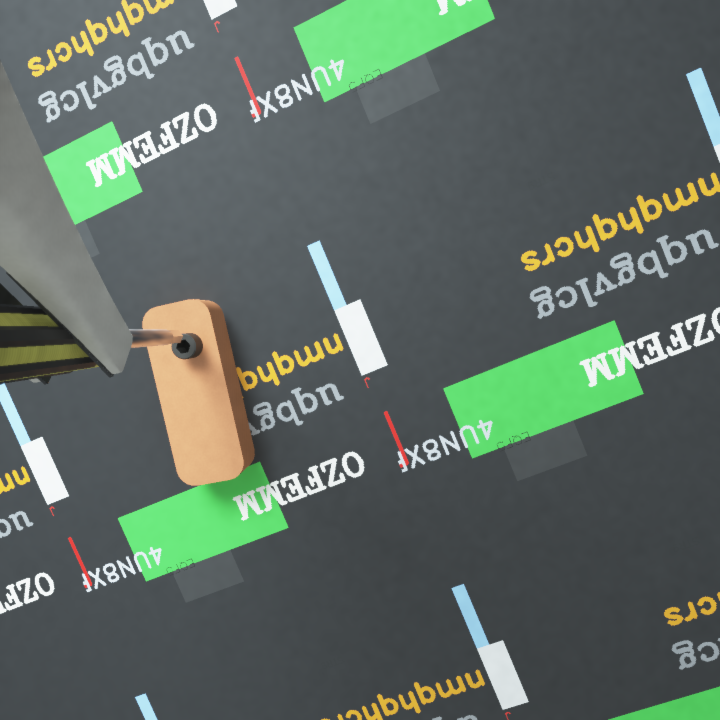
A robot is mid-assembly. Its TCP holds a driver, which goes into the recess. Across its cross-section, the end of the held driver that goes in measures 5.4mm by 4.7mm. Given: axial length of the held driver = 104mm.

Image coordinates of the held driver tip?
(176, 336)

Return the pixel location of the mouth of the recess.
(183, 346)

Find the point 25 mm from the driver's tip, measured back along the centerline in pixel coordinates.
(147, 338)

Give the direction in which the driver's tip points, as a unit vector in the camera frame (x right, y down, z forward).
[-0.01, -0.06, 1.00]

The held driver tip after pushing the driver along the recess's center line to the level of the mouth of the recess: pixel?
(183, 336)

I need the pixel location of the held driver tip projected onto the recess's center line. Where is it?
(175, 347)

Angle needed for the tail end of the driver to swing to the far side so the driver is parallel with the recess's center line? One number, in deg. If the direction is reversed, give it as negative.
6.4

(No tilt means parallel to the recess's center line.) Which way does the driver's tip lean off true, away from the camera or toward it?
Away

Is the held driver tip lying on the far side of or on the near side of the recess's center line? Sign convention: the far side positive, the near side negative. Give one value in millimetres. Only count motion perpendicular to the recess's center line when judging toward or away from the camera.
-0.8
